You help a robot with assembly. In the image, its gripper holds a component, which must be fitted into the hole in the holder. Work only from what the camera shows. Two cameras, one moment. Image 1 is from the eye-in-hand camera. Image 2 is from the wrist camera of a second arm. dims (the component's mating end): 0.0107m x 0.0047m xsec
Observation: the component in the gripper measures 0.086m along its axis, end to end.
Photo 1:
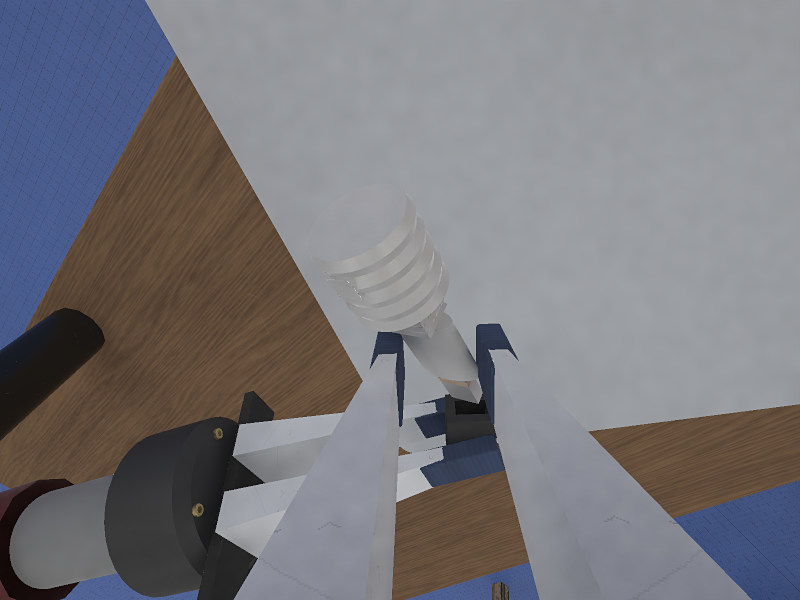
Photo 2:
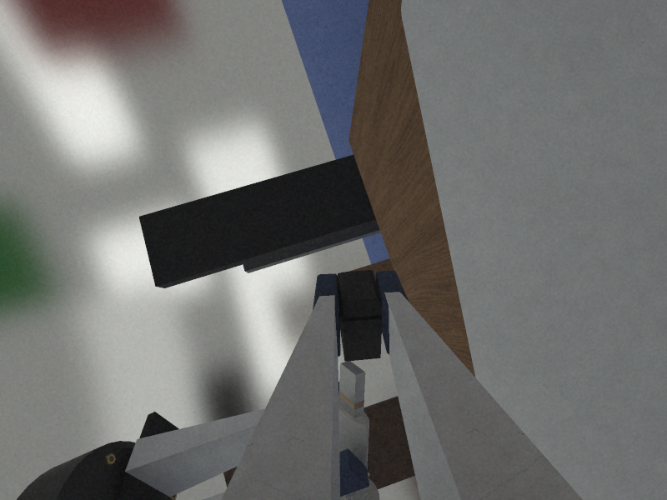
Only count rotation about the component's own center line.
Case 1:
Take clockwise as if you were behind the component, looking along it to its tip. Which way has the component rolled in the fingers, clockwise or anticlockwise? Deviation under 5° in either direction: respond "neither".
clockwise
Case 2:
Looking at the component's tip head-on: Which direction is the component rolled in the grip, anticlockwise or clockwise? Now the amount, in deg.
27° anticlockwise
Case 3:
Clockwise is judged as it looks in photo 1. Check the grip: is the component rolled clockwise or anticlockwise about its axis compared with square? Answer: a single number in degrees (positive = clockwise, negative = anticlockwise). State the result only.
27
